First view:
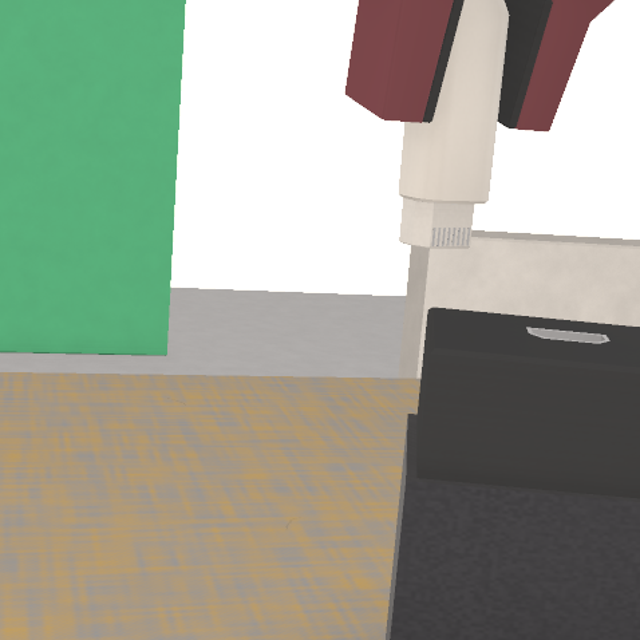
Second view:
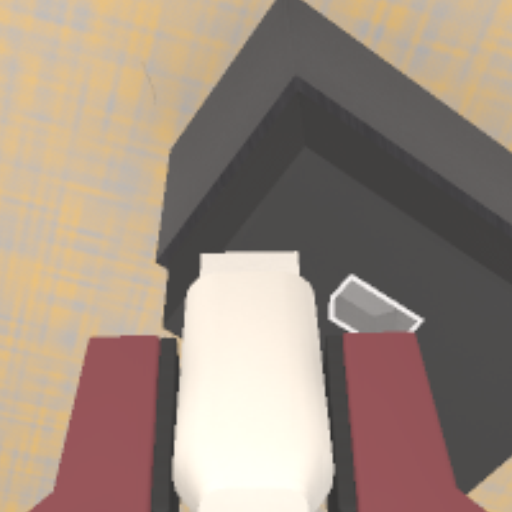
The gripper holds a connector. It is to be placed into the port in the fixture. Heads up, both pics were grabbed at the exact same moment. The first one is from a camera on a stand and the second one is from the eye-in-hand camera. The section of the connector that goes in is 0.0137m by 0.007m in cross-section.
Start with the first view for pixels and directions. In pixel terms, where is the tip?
(438, 245)

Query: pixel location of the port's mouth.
(568, 336)

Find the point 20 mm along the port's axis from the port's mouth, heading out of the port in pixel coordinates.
(581, 232)

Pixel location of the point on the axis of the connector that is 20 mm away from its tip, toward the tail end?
(449, 139)

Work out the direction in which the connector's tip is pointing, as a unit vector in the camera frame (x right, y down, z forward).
[-0.10, 0.97, 0.22]

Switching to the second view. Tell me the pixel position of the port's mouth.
(370, 315)

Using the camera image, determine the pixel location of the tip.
(249, 272)

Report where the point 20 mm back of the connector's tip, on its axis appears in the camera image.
(250, 352)

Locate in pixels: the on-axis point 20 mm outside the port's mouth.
(384, 388)

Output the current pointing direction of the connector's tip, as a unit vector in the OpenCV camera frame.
[0.03, -0.60, 0.80]

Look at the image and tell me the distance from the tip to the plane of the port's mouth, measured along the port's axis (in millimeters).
14.6

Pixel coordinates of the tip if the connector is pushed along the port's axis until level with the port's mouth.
(248, 224)

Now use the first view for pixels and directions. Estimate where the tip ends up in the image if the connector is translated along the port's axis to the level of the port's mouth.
(431, 320)

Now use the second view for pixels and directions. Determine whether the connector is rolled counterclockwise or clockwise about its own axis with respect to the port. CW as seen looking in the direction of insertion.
counterclockwise

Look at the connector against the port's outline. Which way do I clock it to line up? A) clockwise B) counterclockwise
A

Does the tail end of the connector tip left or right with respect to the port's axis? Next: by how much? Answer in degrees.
0 degrees

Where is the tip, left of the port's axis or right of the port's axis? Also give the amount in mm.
17.8 mm left

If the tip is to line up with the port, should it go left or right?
right

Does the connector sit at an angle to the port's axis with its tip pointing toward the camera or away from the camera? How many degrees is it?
0 degrees

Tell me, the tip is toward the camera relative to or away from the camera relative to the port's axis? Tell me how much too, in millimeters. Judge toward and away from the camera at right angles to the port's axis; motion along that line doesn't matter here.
19.8 mm toward

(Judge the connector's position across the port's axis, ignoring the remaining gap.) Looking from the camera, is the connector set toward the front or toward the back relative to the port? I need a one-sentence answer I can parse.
It is set toward the front.
